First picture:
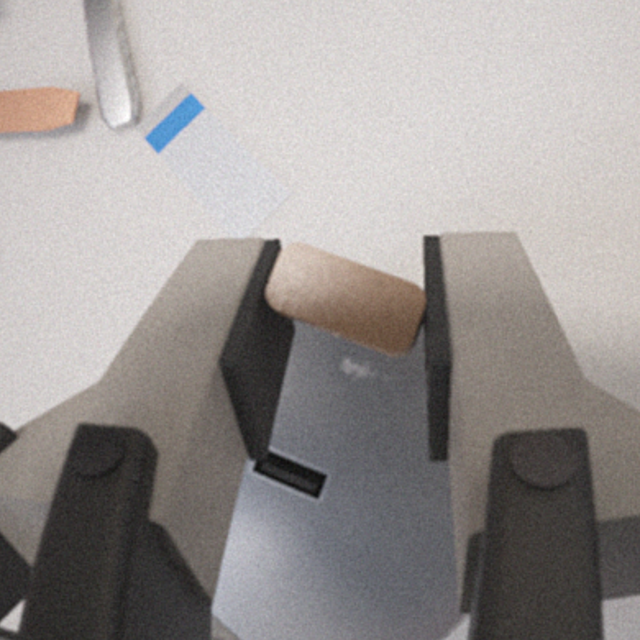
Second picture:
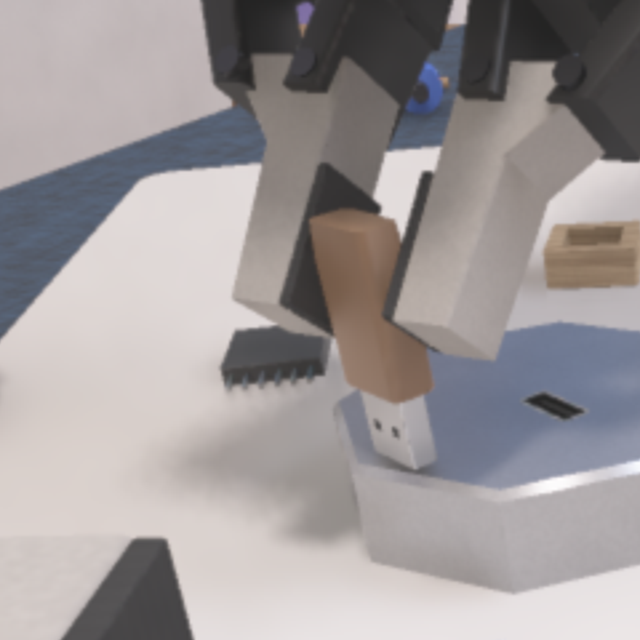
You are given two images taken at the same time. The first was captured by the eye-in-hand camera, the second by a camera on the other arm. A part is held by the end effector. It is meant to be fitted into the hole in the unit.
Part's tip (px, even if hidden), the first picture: (361, 320)
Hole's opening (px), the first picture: (289, 473)
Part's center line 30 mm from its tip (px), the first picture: (350, 303)
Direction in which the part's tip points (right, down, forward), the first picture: [-0.04, 0.16, 0.99]
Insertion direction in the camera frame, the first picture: [0.01, 0.17, 0.99]
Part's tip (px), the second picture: (406, 456)
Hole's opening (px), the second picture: (553, 406)
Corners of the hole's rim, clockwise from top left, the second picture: (522, 400), (543, 392), (586, 411), (564, 420)
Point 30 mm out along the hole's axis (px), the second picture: (533, 233)
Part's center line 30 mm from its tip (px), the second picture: (364, 273)
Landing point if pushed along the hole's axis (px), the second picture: (406, 458)
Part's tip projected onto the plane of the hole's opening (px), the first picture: (362, 320)

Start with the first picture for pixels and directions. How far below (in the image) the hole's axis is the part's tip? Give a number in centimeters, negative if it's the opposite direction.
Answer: -2.57

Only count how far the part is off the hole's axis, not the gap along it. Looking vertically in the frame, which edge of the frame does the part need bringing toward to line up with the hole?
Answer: The bottom edge

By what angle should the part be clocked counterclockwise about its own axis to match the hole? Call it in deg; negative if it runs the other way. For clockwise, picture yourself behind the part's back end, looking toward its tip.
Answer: -1

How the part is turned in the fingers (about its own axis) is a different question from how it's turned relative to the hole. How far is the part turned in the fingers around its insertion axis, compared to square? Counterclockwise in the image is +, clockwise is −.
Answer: -21°

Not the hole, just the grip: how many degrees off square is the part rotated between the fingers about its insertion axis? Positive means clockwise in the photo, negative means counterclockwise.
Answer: 21°

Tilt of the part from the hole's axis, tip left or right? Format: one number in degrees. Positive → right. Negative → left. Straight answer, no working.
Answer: -3

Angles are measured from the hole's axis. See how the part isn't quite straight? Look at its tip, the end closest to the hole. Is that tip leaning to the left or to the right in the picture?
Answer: Left
